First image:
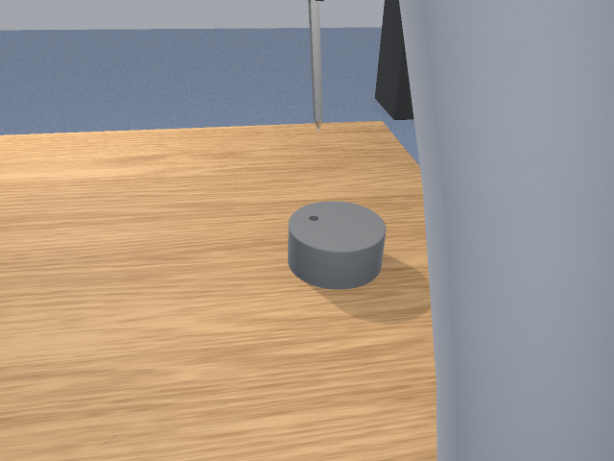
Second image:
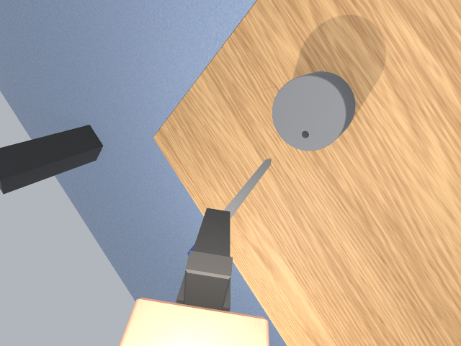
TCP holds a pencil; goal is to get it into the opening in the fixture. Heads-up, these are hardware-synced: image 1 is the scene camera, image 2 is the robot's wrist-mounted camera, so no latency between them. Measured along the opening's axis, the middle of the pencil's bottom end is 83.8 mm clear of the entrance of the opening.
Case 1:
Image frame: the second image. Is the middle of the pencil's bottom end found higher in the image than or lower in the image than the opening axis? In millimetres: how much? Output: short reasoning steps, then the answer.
Leading end at [271, 158], opening at [305, 134]
Gap along the axis ≈ 83.8 mm
Pushed straight in, it lands at [304, 134]
Its miss has a component of 0.2 px toward the top of the picture
Scale that way ≈ 0.79 px/mm
Offset = 0.2 / 0.79 = 0.3 mm
So: Higher, 0.3 mm

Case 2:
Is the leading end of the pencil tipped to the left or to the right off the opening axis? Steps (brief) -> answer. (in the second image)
Leading end at [271, 158]
50 mm back along its center line: [253, 180]
If it were straight, that would be at [242, 179]
The difference has a component of 11.1 px to the right
At about 1.08 px/mm, that's 11.1 / 1.08 = 10.3 mm
Its rear end leans asin(10.3 / 50) = 12° that way, so its leading end points to the left
So: Left
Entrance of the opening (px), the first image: [313, 218]
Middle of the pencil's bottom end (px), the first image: [318, 131]
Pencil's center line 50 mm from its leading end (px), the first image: [316, 76]
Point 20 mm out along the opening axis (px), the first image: [314, 199]
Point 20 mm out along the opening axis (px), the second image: [298, 139]
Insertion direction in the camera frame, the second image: [0.61, -0.39, 0.69]
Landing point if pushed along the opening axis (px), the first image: [314, 217]

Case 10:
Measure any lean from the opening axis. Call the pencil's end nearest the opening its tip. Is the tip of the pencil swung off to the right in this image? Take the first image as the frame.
Yes.

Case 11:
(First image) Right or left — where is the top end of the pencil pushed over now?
It is pushed over to the left.
